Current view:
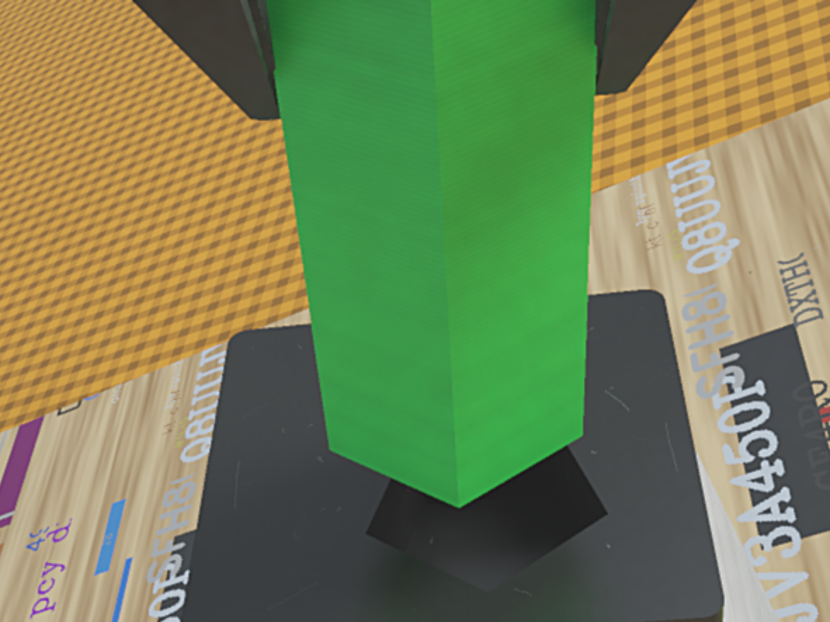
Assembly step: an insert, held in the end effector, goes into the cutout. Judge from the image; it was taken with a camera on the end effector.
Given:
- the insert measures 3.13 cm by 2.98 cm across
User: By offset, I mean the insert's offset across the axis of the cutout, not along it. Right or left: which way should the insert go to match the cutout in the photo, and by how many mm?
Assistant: Right, 2.4 mm
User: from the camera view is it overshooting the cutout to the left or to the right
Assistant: to the left
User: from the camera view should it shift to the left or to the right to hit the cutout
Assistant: to the right
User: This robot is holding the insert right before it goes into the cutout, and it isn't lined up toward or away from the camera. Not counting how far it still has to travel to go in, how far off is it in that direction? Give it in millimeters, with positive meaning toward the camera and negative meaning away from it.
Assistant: -1.6 mm
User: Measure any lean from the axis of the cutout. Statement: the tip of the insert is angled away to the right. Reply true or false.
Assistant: false
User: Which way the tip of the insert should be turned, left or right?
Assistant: It should be turned to the right.
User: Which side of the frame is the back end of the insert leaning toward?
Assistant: Right
